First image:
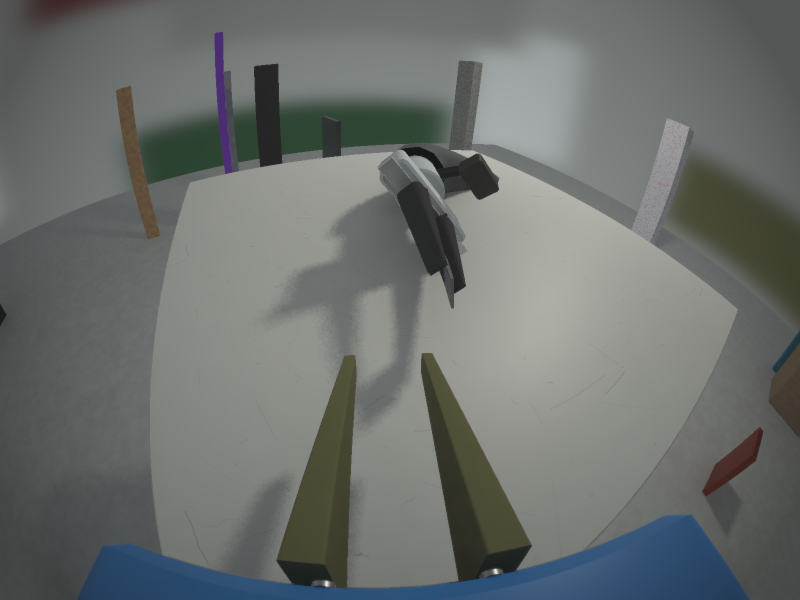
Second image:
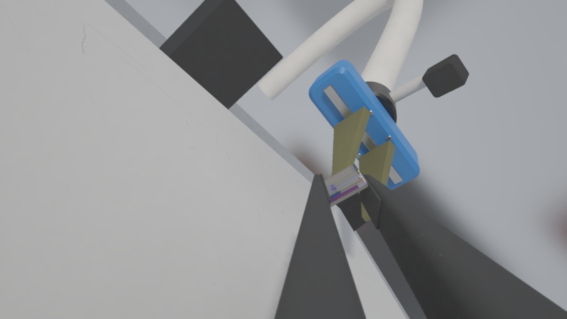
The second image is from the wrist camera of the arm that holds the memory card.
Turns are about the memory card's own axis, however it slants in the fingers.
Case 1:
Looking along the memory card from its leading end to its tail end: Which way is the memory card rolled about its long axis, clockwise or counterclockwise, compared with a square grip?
clockwise

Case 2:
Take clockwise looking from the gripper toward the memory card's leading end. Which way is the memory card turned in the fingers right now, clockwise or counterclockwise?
counterclockwise

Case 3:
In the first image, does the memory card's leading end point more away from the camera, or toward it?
toward

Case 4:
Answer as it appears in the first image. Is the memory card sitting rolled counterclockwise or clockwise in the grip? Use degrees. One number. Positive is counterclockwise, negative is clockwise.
-32
